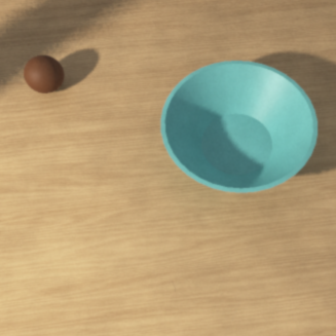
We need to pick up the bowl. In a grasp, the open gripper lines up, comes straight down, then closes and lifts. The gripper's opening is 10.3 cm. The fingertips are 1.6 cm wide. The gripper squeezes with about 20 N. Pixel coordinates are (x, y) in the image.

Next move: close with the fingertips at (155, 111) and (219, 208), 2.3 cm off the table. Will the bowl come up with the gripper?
No.
